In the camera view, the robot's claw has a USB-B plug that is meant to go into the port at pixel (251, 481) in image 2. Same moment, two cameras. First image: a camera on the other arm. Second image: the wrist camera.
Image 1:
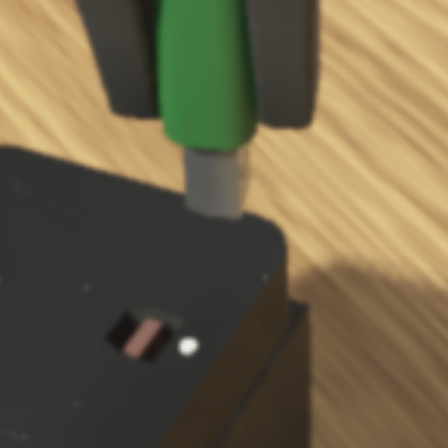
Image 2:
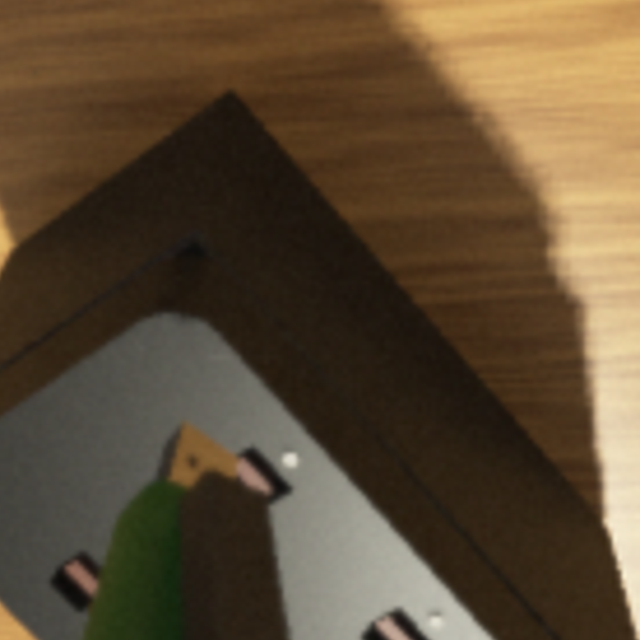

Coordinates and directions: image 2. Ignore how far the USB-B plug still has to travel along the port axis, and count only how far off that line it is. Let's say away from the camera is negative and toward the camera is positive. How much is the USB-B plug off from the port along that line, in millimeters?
+13.3 mm

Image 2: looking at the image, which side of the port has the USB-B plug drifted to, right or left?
left

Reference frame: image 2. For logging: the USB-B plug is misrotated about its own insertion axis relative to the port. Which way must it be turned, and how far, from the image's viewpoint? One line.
clockwise 16 degrees

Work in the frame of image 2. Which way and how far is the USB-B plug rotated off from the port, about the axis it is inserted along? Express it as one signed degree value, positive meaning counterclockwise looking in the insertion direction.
+16°
